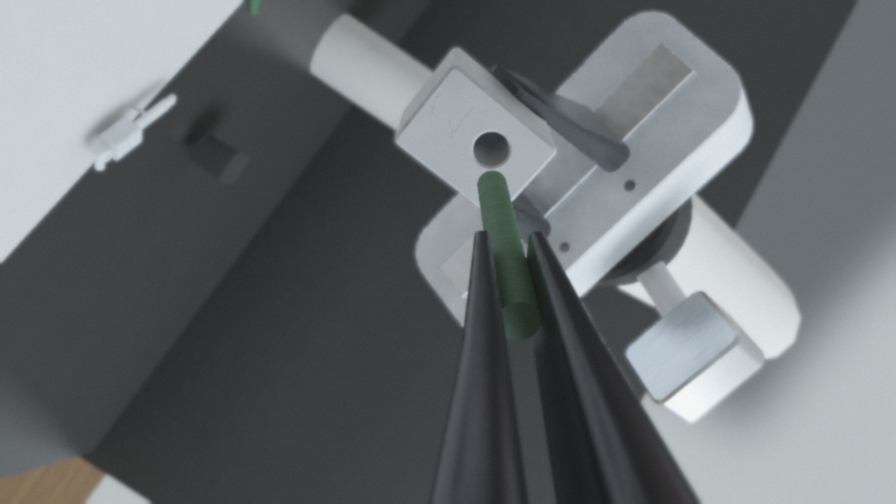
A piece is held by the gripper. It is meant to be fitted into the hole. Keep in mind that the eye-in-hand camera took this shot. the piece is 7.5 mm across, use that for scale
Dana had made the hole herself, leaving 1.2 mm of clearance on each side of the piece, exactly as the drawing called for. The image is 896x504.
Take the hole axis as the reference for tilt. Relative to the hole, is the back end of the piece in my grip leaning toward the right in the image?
Yes
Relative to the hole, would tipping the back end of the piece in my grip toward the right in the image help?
No
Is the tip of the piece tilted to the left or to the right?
The tip is tilted to the left.
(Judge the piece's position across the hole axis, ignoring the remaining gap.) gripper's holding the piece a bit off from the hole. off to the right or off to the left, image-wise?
to the left
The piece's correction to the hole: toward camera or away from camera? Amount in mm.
Toward camera, 4.0 mm.
